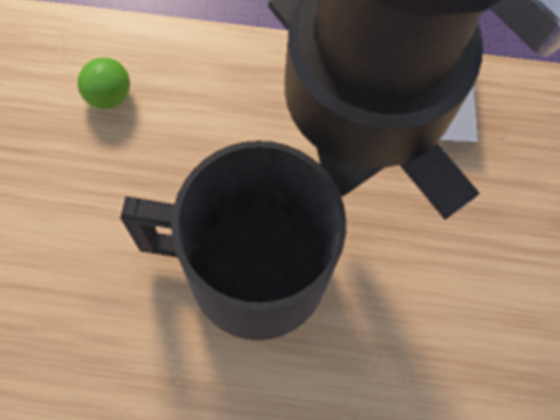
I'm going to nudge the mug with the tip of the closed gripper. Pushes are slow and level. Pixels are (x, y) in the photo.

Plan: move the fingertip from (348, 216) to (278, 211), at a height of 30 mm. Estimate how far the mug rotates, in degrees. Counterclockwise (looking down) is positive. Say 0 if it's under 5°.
21
